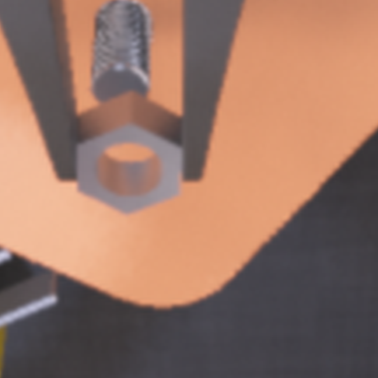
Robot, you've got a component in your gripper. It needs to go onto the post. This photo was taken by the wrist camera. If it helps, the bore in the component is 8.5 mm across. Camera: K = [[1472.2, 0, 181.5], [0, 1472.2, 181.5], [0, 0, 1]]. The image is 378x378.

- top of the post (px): [120, 89]
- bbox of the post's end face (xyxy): [90, 66, 149, 112]
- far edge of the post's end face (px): [119, 112]
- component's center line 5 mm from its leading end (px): [129, 161]
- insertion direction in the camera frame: [0.00, -0.68, 0.74]
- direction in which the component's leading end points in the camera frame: [0.00, -0.65, 0.76]
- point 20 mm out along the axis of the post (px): [114, 195]
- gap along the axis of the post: 7 mm
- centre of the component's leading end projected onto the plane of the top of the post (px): [131, 100]
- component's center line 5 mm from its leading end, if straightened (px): [129, 162]
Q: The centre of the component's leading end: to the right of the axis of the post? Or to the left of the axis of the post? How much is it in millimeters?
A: right, 2 mm
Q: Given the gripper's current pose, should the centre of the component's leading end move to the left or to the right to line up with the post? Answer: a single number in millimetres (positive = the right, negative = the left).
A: -2
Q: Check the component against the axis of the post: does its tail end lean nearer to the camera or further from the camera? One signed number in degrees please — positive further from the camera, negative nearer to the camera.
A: -2
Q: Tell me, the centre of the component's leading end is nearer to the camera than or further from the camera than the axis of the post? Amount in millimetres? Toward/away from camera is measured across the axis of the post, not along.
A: further, 2 mm
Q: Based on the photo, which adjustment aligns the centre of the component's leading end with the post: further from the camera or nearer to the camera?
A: nearer
